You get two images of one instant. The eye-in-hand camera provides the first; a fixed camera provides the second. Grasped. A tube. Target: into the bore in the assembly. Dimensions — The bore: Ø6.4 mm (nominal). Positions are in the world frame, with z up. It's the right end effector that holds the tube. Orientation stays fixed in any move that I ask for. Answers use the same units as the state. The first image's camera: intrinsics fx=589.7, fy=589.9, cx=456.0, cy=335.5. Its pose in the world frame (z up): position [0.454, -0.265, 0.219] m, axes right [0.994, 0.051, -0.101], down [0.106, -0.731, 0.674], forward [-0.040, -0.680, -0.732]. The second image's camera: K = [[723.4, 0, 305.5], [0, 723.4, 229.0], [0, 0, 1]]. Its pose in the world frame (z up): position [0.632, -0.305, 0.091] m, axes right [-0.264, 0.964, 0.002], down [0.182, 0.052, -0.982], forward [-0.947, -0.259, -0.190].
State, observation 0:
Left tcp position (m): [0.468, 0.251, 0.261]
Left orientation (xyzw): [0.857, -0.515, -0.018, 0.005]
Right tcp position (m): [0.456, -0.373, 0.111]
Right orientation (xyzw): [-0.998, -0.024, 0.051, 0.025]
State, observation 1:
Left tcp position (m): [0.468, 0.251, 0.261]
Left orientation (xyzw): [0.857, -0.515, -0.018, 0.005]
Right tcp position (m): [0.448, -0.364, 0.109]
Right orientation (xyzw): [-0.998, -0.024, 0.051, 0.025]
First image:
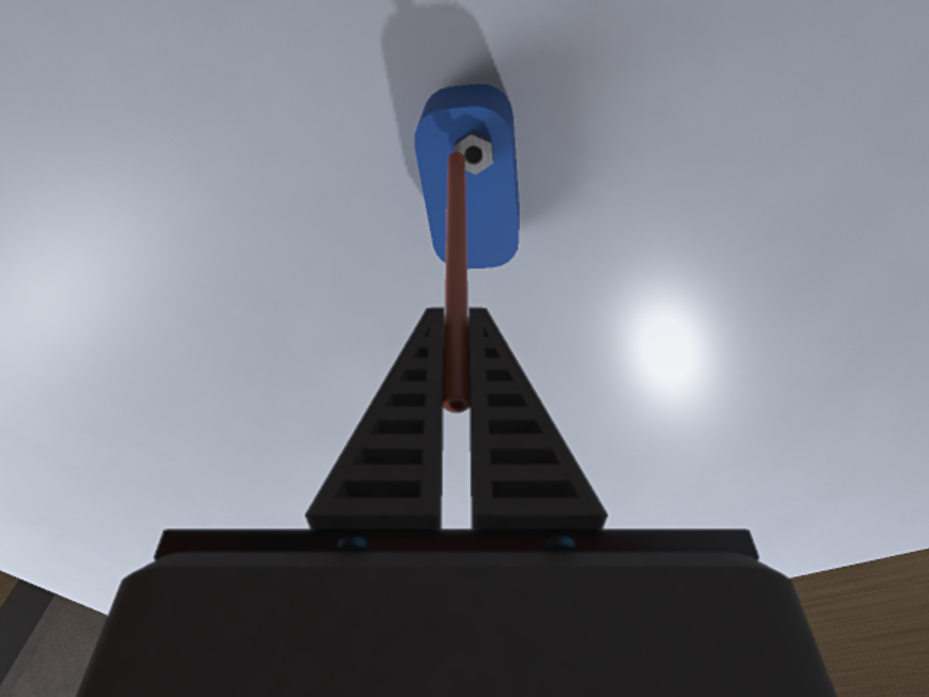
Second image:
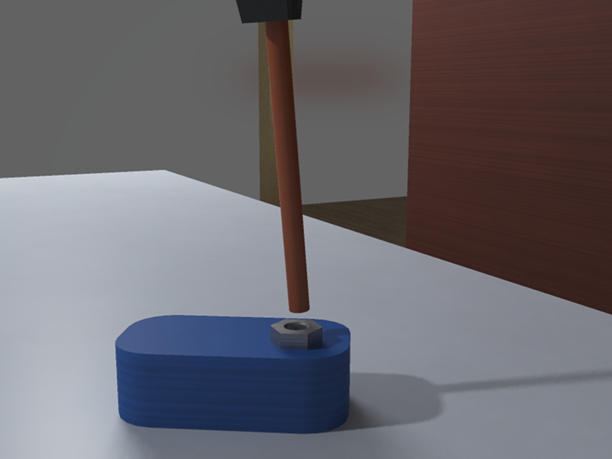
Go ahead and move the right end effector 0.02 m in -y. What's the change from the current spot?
[0.000, -0.020, 0.000]
